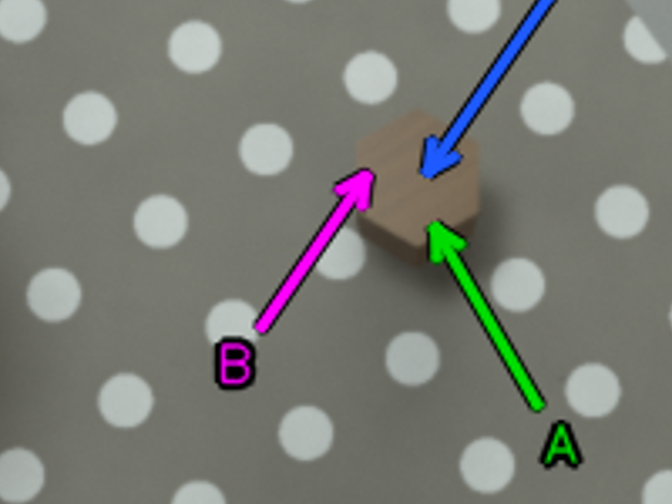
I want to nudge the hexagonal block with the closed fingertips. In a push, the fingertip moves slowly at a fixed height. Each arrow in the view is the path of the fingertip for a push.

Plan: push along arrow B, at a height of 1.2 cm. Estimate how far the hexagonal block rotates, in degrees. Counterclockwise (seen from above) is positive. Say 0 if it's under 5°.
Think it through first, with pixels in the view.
The push goes from (261, 327) to (366, 175).
In the view, it goes mostly up.
The center of mass is at (416, 189). Projected to the push's height, it's at (415, 195).
The push's line passes left of the center of mass.
Pushing up, left of the center of mass, turns it clockwise.
Answer: -43
